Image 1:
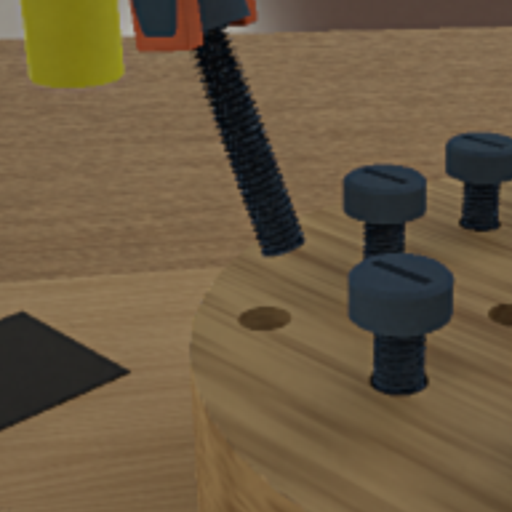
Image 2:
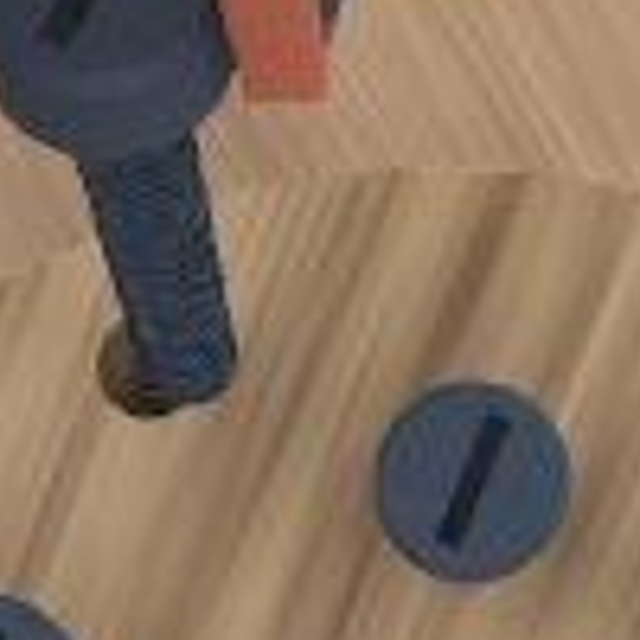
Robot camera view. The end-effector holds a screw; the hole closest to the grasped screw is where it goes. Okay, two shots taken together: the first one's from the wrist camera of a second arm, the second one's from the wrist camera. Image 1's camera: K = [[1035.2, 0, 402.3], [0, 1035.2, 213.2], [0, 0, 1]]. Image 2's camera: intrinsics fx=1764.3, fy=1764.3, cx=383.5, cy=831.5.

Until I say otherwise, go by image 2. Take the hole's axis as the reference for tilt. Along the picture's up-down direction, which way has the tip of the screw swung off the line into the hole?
Downward

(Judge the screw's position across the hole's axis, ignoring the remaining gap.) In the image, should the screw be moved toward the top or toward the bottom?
Top

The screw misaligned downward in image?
Yes

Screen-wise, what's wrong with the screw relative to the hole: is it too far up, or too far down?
It's too far down on the screen.

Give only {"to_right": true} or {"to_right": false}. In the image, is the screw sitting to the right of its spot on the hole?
{"to_right": true}
